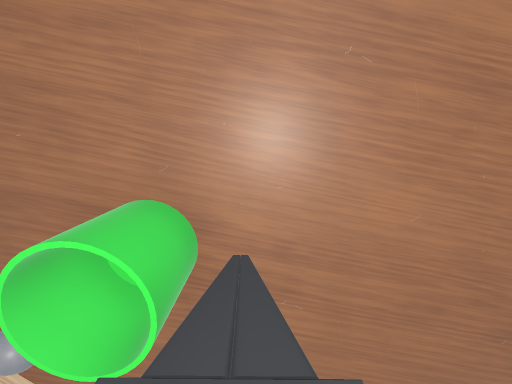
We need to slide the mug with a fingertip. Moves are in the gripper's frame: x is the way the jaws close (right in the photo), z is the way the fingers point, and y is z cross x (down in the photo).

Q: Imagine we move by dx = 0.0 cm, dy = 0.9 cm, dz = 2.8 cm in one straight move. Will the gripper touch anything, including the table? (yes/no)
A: no

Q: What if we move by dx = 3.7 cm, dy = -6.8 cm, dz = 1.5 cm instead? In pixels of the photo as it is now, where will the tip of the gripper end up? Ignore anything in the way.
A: (312, 146)

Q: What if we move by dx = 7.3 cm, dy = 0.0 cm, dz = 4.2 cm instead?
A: (342, 221)

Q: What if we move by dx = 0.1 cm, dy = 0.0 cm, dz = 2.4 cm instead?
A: (244, 237)

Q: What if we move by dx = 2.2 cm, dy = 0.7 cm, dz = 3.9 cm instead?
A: (274, 231)

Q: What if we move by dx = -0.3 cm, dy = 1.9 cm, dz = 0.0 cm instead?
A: (237, 286)

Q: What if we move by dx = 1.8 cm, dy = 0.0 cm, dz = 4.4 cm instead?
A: (269, 219)

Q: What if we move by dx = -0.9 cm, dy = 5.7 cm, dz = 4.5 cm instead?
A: (236, 270)
